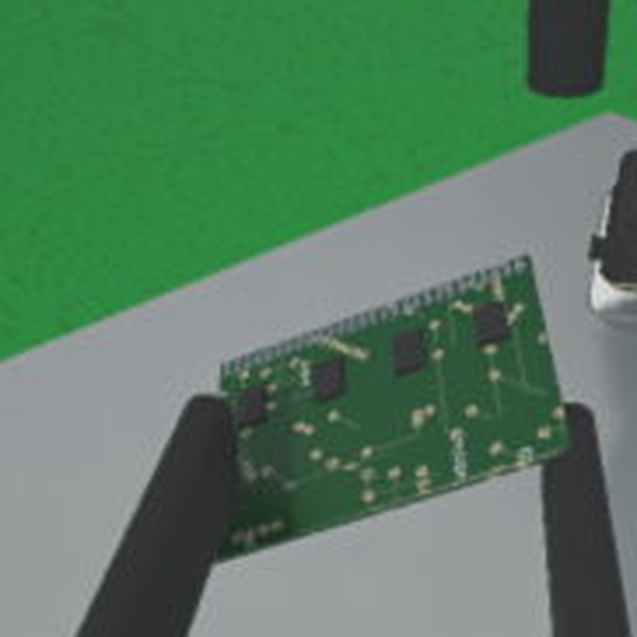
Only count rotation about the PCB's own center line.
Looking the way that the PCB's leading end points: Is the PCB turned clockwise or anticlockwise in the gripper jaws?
anticlockwise

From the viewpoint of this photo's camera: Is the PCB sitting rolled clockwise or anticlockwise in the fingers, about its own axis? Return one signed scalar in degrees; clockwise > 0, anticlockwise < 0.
-21
